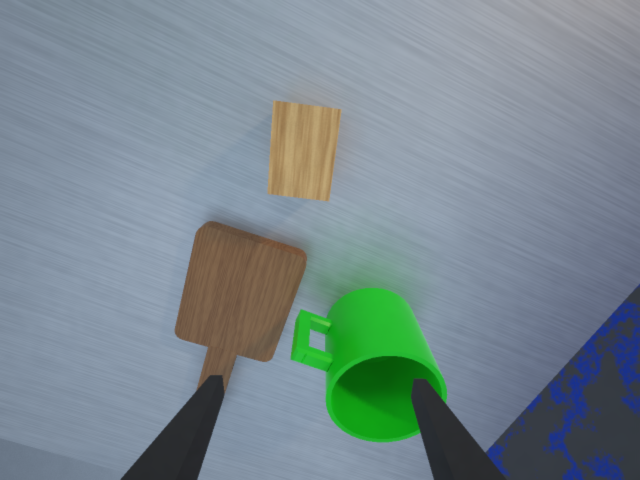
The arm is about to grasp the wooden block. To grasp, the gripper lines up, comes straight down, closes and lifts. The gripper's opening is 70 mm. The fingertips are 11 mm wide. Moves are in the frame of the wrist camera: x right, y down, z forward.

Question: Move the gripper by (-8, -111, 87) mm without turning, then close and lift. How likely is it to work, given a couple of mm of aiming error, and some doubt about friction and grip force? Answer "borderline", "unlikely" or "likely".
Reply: likely

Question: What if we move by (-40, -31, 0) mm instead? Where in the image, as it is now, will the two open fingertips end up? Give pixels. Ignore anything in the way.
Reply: (114, 301) and (303, 304)

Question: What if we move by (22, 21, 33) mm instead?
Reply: (290, 395) and (438, 398)

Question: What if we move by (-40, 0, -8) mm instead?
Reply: (100, 393) and (301, 397)

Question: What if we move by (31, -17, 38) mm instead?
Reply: (310, 313) and (453, 316)

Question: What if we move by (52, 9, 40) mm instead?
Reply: (353, 364) and (494, 367)

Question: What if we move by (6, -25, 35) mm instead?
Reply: (257, 298) and (403, 301)

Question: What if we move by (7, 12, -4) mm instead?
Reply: (240, 423) and (436, 427)

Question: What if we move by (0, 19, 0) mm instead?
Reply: (223, 435) and (412, 439)
